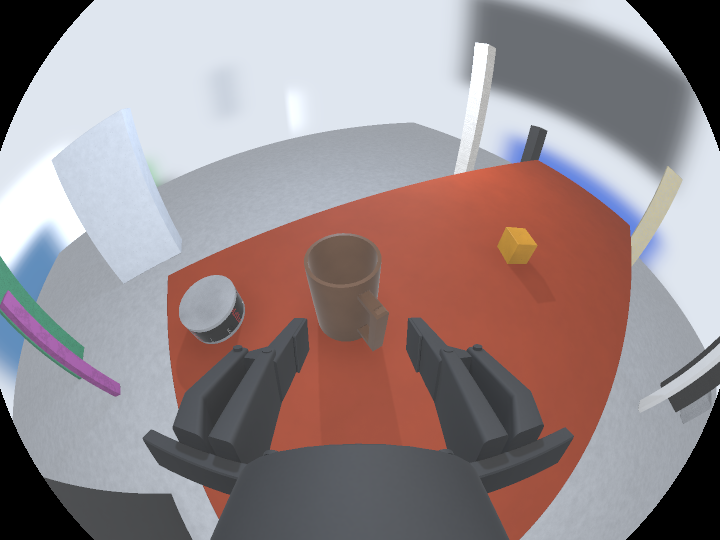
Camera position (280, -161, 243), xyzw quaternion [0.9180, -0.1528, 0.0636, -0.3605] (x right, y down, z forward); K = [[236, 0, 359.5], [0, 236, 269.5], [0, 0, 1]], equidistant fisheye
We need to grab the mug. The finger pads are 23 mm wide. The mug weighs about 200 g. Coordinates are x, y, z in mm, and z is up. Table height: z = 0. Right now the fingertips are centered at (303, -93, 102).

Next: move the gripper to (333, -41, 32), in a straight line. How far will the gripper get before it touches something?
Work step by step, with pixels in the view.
Path of the gripper's tip: (357, 335) to (369, 315)
Height above the table: 102 mm to 32 mm
After 62 mm, a finger hits the mug at (329, 308).
Answer: About 62 mm
